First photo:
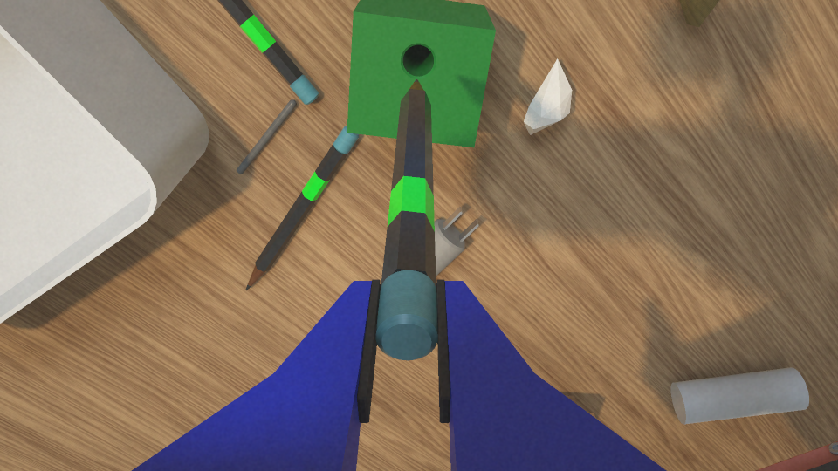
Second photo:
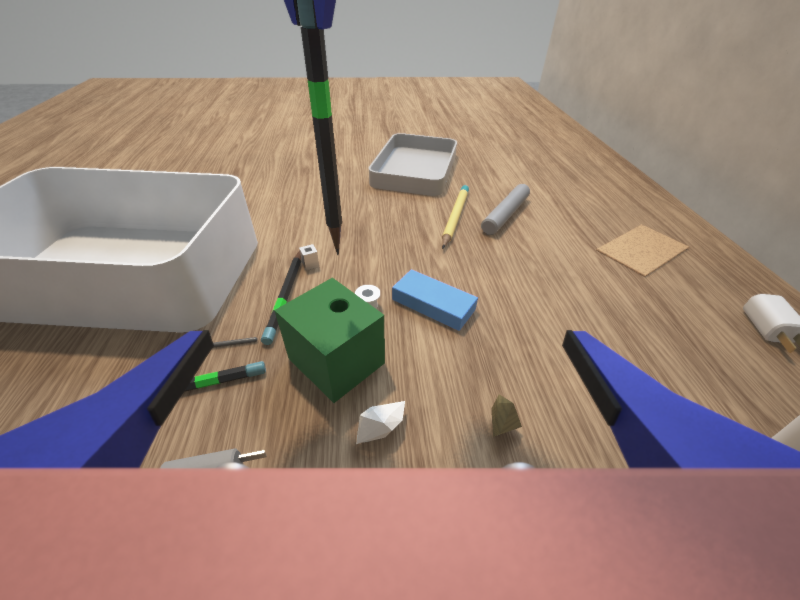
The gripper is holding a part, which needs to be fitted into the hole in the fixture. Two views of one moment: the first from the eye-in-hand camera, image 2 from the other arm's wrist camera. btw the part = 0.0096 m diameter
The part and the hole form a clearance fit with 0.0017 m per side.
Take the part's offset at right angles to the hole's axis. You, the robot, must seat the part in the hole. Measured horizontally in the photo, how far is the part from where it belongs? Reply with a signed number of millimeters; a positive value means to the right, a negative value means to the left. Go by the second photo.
+3.3 mm
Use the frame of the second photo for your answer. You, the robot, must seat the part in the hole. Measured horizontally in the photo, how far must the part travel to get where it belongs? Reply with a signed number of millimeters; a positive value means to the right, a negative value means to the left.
-3.3 mm
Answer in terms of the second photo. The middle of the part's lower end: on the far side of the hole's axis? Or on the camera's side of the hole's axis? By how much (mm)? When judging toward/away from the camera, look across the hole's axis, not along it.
2.8 mm to the far side
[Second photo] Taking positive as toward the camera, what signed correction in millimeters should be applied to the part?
+2.8 mm
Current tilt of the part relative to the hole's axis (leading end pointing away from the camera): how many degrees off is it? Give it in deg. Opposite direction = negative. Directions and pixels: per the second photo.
0
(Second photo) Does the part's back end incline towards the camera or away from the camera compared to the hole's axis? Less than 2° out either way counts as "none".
none
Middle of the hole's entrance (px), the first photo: [418, 61]
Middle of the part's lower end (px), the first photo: [416, 80]
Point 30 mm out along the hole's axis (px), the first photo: [417, 83]
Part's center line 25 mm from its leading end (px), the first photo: [415, 105]
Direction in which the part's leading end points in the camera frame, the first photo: [0.00, -0.54, 0.84]
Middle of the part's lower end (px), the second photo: [337, 255]
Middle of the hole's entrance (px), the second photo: [339, 305]
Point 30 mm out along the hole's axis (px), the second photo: [334, 272]
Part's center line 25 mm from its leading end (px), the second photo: [334, 220]
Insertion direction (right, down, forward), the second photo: [-0.02, 0.73, 0.69]
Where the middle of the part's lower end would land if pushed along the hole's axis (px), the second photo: [343, 302]
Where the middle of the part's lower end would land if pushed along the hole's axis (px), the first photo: [418, 50]
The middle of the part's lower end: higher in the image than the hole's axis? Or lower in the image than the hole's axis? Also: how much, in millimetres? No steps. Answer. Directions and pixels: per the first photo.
4.3 mm higher
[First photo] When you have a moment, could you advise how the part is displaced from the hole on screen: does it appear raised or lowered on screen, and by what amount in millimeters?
Raised, 4.3 mm
